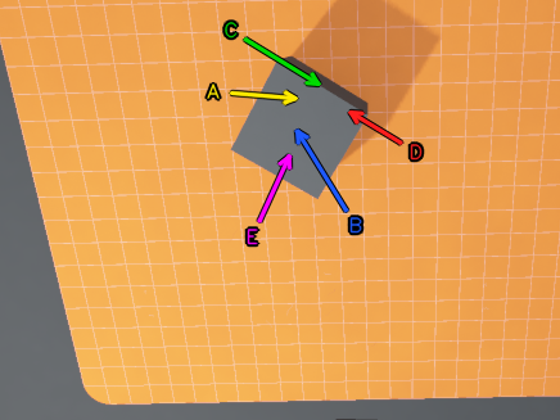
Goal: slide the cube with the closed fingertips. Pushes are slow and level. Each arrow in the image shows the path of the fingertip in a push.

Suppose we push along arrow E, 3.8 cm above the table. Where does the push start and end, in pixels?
From (259, 220) to (289, 156)

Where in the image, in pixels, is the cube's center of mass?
(304, 124)

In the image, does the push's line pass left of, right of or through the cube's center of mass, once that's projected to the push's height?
Through it

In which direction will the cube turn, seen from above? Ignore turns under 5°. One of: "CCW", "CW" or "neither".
neither
